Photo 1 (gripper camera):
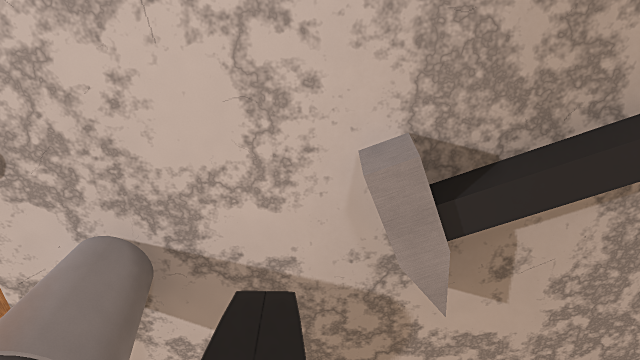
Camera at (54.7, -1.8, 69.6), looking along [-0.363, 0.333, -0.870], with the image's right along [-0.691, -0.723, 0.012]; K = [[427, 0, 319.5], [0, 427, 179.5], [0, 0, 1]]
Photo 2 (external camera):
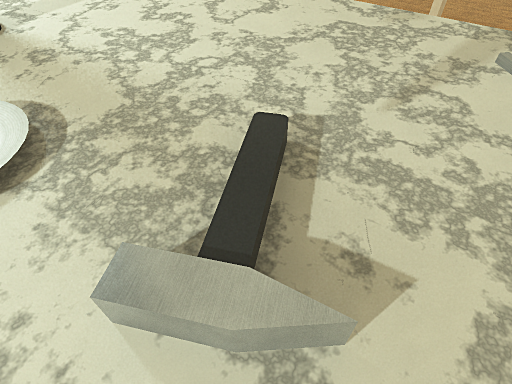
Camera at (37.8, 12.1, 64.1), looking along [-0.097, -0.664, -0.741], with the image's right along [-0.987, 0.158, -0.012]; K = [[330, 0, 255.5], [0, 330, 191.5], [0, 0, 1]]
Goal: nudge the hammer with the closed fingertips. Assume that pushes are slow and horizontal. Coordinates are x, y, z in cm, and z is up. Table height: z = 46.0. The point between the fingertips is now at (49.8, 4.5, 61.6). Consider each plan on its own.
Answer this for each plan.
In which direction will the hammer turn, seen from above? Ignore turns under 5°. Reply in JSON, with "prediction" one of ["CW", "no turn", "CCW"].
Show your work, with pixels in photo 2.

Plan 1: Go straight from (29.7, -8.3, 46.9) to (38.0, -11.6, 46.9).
Center of mass: (209, 290)
Path: (316, 139) to (212, 125)
Looking along the push, its line passes 14.9 cm right of the center of mass.
Pushing on the right turns it counterclockwise.
Answer: {"prediction": "CCW"}

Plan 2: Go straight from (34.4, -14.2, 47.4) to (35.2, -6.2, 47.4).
Center of mass: (209, 290)
Path: (248, 99) to (253, 158)
Looking along the push, its line passes 3.0 cm left of the center of mass.
Pushing on the left turns it clockwise.
Answer: {"prediction": "CW"}

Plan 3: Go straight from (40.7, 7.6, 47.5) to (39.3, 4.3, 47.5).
Center of mass: (209, 290)
Path: (182, 372) to (207, 299)
The line of the push goes through the center of mass.
That leaves almost no lever to turn it.
Answer: {"prediction": "no turn"}

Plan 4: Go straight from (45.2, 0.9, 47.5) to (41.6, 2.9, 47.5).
Center of mass: (209, 290)
Path: (100, 259) to (163, 280)
Looking along the push, its line passes 0.2 cm right of the center of mass.
That leaves almost no lever to turn it.
Answer: {"prediction": "no turn"}
